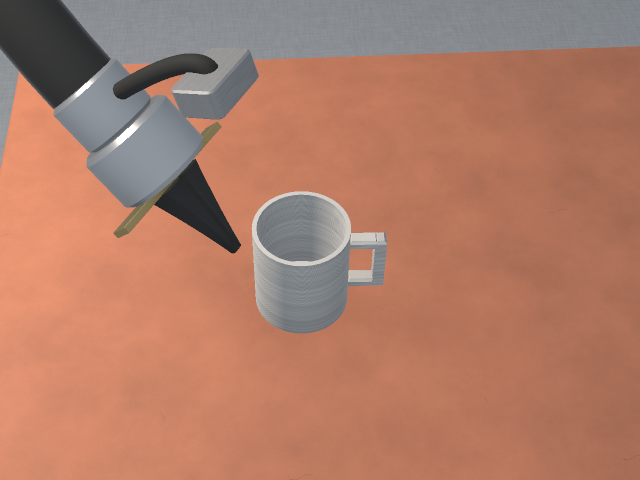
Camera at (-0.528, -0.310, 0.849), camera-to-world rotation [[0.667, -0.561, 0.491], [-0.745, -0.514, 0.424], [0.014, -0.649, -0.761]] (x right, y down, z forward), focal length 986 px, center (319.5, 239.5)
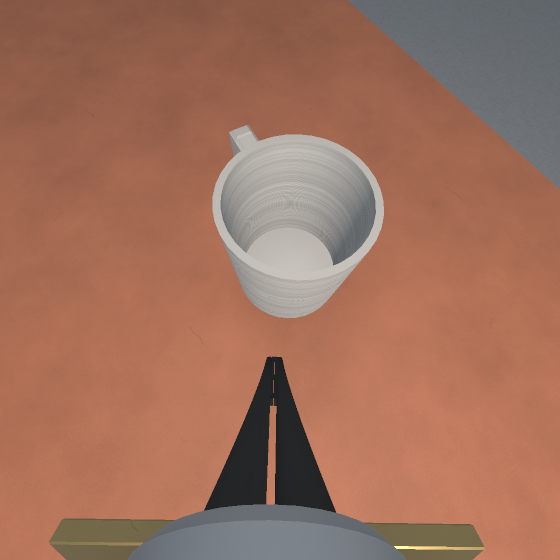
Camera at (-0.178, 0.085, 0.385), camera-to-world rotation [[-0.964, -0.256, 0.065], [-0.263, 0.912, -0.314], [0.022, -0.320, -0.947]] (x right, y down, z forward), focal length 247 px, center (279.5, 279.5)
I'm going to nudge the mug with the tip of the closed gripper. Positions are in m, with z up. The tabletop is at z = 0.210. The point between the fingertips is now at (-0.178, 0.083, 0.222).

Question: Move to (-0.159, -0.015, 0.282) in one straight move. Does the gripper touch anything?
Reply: Yes
